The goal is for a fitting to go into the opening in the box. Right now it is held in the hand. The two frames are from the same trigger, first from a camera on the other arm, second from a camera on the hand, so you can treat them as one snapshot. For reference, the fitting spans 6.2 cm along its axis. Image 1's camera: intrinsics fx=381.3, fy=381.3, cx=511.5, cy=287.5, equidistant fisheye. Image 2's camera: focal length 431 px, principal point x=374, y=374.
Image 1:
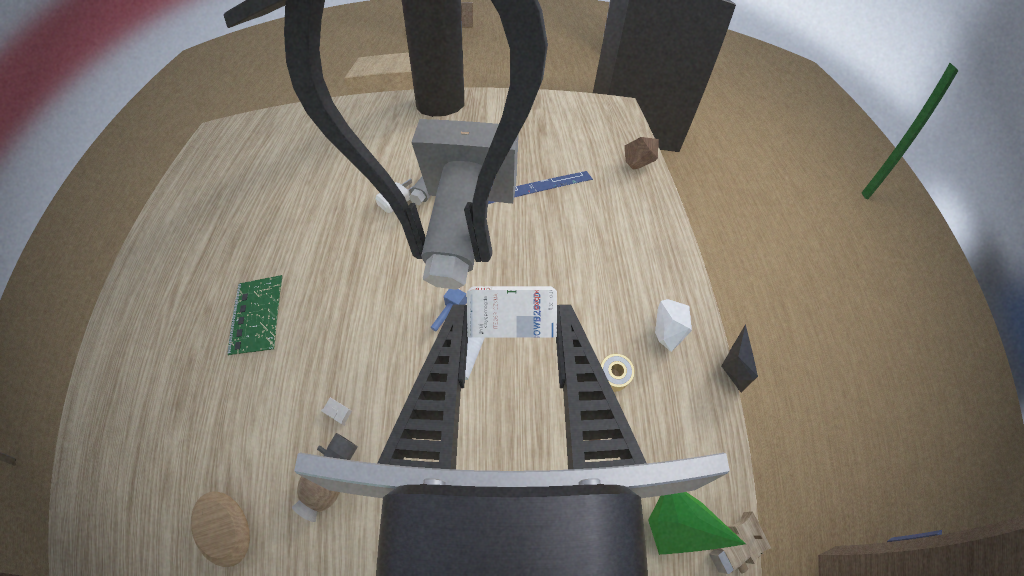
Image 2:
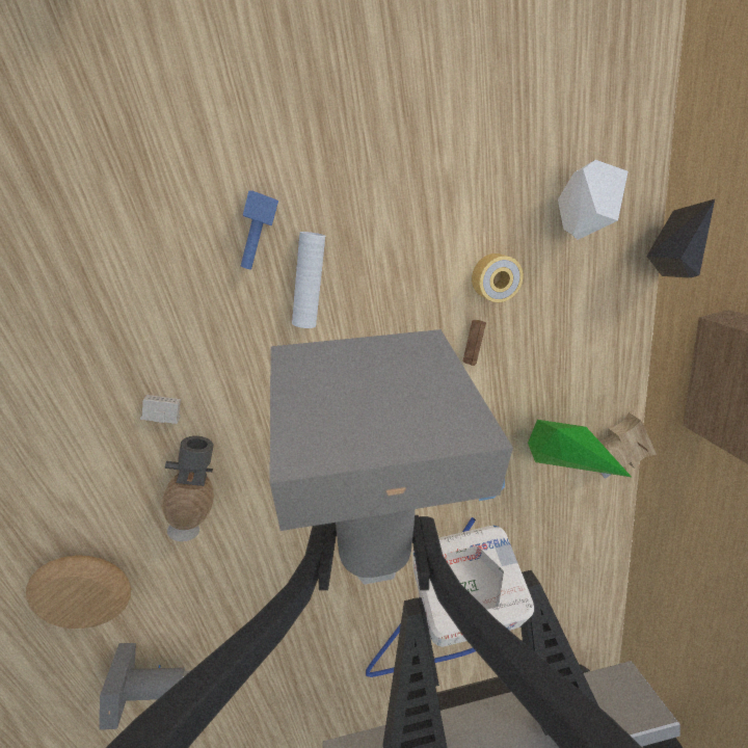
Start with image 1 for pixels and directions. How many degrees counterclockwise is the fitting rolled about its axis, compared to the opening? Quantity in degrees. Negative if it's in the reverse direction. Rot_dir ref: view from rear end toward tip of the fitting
0
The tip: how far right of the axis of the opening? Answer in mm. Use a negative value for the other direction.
-24.7
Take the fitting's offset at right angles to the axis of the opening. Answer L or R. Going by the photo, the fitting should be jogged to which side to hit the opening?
R
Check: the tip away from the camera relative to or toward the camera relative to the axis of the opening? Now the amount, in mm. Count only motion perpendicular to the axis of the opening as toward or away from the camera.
Away, 12.8 mm
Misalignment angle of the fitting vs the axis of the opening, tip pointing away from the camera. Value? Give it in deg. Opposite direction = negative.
-13
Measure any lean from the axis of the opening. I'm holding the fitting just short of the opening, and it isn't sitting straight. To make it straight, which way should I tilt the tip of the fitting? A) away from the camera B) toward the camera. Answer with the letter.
A
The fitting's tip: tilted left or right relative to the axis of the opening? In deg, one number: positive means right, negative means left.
-9
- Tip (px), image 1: x=443, y=282
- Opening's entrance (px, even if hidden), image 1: x=512, y=289
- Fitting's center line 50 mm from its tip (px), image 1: x=466, y=173
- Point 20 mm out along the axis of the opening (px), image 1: x=512, y=232
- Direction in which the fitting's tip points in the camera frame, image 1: [-0.13, 0.94, -0.32]
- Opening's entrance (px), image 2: x=471, y=578
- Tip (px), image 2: x=373, y=558
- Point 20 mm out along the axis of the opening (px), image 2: x=479, y=558
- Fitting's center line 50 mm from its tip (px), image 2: x=373, y=433
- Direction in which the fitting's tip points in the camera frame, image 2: [0.00, 0.80, 0.60]
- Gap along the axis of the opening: 3.3 mm
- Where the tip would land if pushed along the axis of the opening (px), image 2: x=374, y=561
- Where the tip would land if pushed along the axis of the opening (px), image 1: x=443, y=291
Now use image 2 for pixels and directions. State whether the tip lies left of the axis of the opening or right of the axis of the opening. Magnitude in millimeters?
Left, 27.4 mm
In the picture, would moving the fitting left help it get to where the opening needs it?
No
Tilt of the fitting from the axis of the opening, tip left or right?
Left
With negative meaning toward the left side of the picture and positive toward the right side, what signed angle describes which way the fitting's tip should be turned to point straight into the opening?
+4°
